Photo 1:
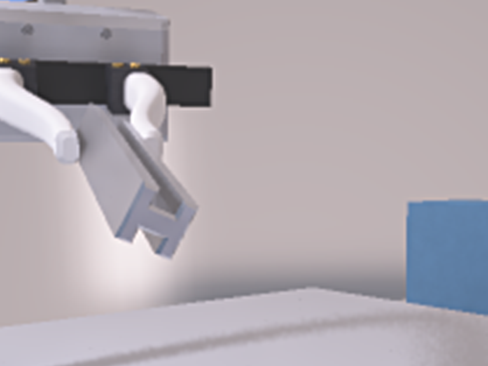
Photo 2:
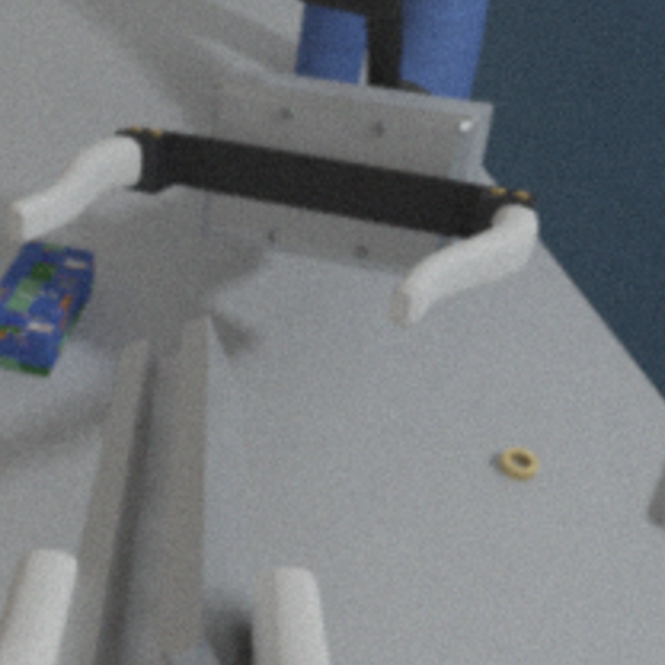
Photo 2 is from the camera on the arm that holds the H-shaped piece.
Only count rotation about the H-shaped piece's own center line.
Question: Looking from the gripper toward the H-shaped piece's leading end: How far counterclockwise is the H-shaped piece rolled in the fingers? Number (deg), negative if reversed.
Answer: 26
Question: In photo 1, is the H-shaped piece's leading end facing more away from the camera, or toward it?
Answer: toward
